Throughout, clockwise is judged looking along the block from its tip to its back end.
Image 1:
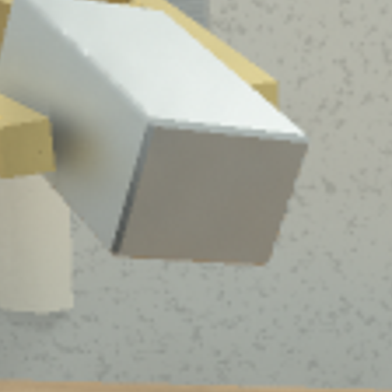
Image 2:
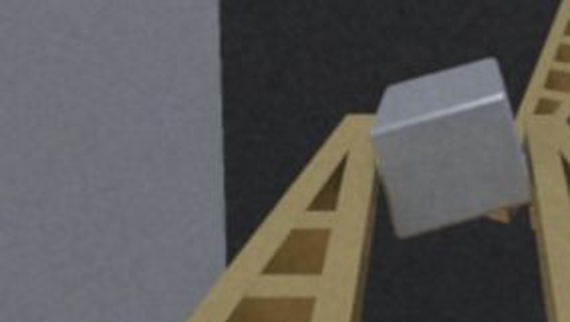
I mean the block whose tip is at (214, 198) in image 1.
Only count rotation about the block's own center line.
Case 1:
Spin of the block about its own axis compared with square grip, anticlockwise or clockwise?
Clockwise
